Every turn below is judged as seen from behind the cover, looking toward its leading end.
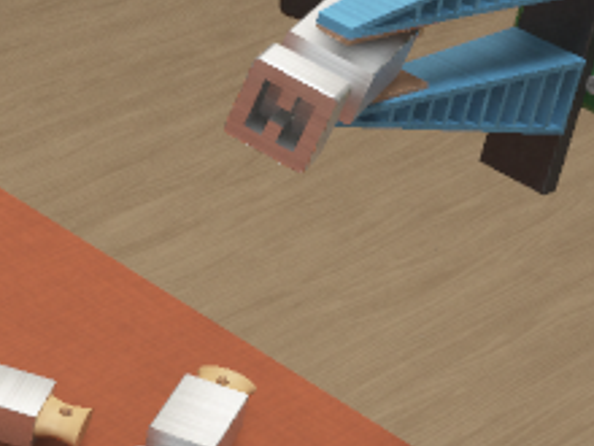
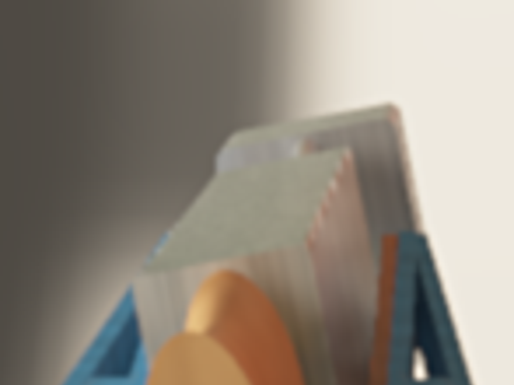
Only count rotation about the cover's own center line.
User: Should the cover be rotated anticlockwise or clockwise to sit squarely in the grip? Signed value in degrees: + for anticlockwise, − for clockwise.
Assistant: -11

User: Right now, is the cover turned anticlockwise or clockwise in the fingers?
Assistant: Anticlockwise
